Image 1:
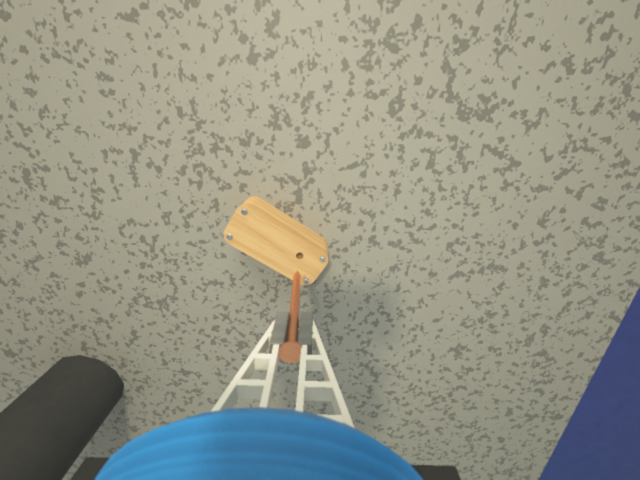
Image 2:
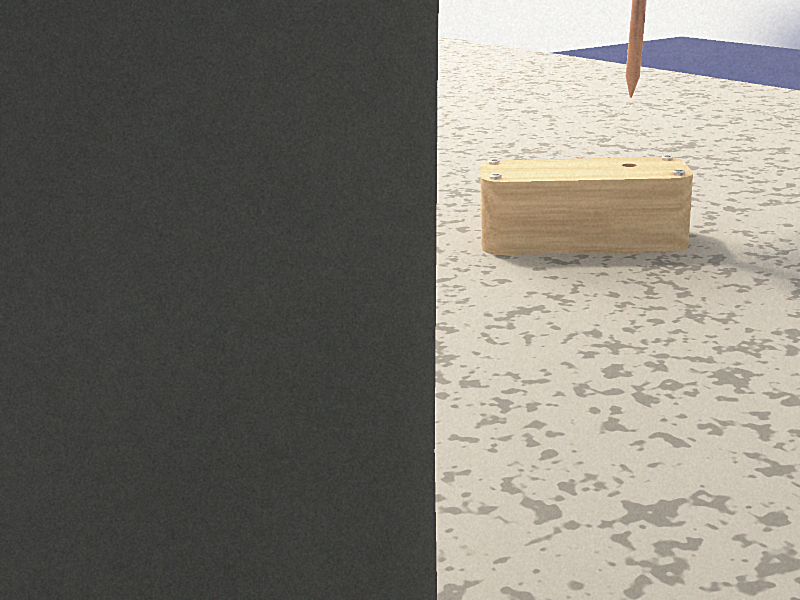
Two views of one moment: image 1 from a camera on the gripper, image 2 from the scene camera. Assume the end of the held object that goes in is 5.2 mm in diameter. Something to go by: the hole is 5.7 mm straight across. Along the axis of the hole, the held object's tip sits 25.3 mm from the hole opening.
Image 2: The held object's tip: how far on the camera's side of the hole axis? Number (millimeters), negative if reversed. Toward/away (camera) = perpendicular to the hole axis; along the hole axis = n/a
-1.1
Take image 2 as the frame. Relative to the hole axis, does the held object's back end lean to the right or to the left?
Right
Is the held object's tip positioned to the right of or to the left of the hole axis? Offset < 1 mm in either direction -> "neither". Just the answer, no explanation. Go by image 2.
neither
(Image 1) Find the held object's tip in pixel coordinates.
(297, 270)
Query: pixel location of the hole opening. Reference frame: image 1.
(299, 255)
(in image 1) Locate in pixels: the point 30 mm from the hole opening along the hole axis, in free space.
(296, 275)
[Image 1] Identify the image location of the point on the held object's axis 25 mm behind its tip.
(295, 292)
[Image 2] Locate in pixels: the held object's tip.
(630, 97)
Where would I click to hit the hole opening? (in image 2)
(629, 165)
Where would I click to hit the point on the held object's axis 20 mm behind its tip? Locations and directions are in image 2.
(635, 42)
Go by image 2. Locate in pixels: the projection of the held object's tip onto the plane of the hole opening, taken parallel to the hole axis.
(628, 164)
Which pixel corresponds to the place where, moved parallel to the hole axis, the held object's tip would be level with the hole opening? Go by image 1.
(300, 254)
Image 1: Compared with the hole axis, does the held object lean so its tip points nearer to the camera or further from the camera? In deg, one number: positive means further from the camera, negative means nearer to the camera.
-0.8
